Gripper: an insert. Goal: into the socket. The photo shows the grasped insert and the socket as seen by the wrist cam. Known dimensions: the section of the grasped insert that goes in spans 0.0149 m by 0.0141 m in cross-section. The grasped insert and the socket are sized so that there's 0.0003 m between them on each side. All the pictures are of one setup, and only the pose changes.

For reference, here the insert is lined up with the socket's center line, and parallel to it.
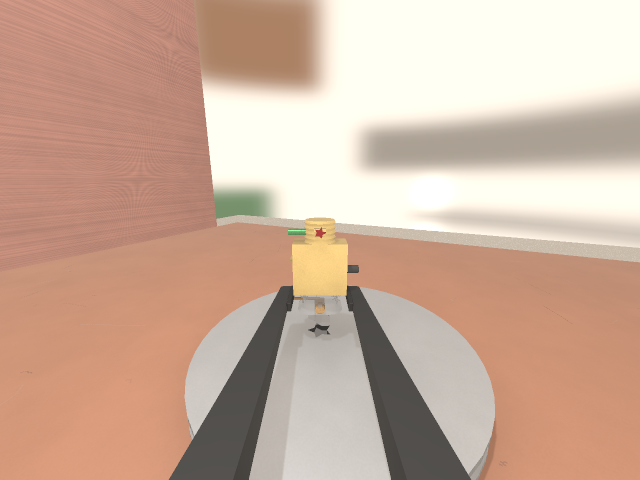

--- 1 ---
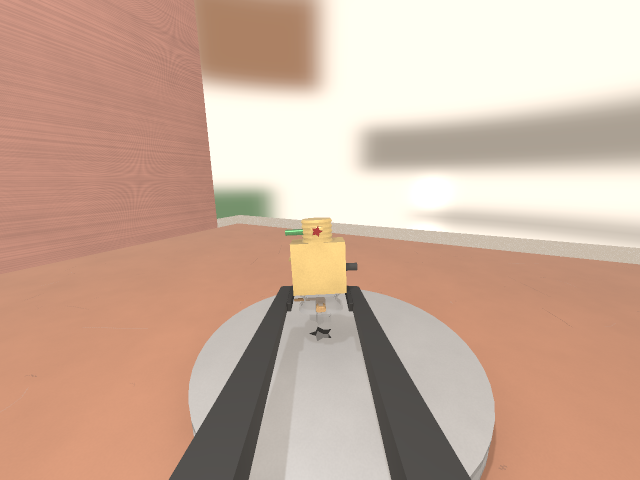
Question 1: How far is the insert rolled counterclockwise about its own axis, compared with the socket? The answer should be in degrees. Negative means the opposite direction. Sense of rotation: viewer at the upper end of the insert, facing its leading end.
1

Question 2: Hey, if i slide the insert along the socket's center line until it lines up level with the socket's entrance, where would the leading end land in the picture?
(321, 335)

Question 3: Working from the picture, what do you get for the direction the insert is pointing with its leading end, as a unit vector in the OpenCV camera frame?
[0.05, 0.98, 0.19]

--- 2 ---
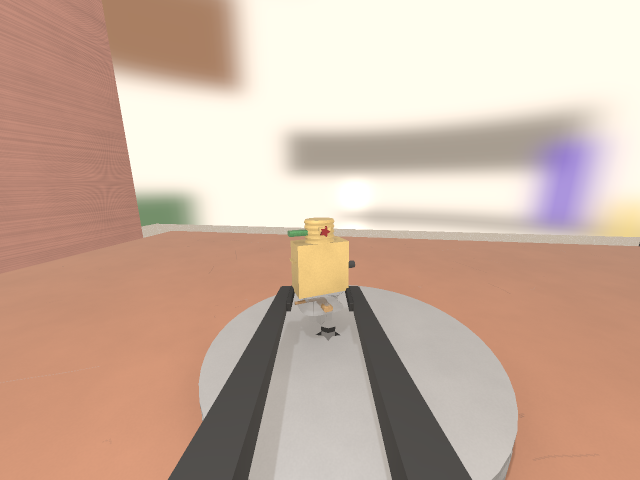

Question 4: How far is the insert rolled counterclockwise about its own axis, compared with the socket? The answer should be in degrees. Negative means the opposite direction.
5

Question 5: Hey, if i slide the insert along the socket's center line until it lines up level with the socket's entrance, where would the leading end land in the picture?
(320, 328)

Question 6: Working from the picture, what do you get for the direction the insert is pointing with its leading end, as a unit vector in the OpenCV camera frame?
[0.01, 0.98, 0.22]
